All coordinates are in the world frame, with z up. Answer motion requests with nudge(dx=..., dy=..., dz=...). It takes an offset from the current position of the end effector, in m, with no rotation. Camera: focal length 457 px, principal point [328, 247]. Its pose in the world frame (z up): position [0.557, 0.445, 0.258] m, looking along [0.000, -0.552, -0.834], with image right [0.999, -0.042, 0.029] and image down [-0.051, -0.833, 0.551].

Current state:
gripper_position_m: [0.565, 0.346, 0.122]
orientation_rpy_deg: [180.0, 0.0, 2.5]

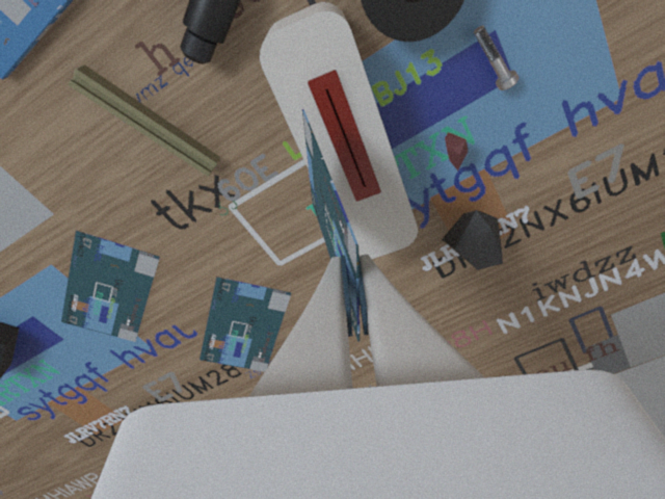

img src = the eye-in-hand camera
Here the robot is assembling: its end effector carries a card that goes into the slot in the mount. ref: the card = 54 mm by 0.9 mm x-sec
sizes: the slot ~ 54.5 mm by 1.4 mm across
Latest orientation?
[180.0, 0.0, 2.5]
